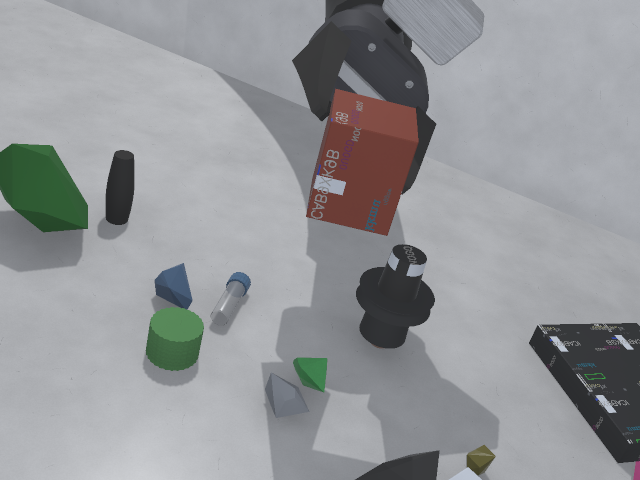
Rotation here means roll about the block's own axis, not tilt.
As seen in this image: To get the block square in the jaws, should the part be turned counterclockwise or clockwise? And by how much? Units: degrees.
clockwise, 30.8°
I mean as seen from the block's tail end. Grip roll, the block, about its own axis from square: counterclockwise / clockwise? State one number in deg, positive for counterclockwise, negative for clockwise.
-30.8
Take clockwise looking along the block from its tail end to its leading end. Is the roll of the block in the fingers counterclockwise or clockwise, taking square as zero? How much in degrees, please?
clockwise, 30.8°
